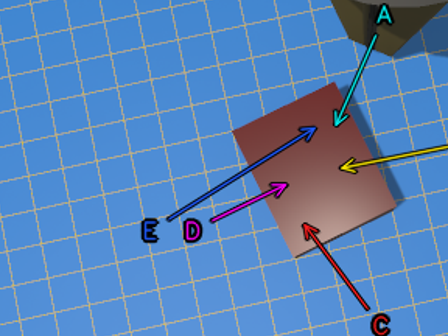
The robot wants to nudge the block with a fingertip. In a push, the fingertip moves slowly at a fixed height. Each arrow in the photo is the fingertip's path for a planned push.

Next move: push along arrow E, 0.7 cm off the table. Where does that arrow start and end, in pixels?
From [168, 219] to [314, 128]

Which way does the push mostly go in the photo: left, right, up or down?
right

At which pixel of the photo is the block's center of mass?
[315, 172]

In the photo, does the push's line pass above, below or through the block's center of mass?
Above it

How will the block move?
It slides, and turns clockwise by about 50° (seen from above).
